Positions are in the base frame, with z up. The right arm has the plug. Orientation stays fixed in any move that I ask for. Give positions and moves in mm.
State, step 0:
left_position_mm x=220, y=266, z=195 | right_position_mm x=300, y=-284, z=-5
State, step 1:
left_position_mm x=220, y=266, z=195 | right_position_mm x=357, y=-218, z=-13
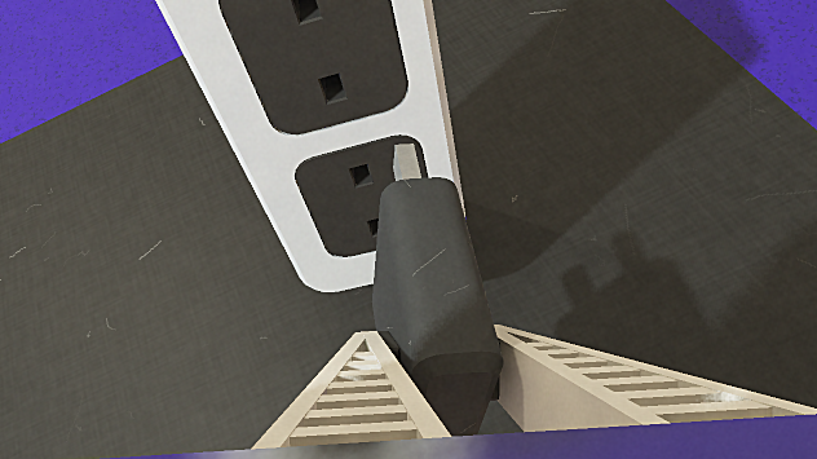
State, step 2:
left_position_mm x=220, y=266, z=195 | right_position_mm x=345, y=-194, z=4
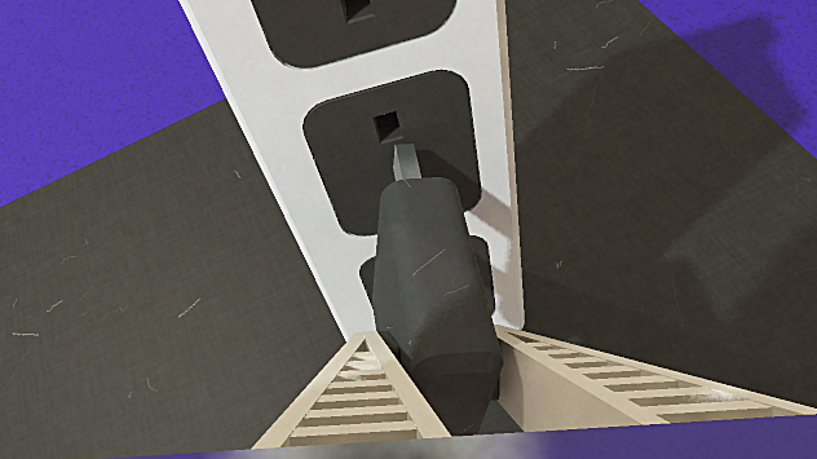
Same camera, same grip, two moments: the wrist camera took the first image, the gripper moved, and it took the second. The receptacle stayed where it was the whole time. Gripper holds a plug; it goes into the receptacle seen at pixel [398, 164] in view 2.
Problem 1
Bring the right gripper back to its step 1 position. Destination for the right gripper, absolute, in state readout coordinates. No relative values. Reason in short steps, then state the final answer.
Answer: Now at x=345, y=-194, z=4
Move by x=12, y=-24, z=-17
x: 345 + 12 = 357
y: -194 - 24 = -218
z: 4 - 17 = -13
Answer: x=357, y=-218, z=-13
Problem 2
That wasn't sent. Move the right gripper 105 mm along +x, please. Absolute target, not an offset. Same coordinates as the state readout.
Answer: x=450, y=-194, z=4
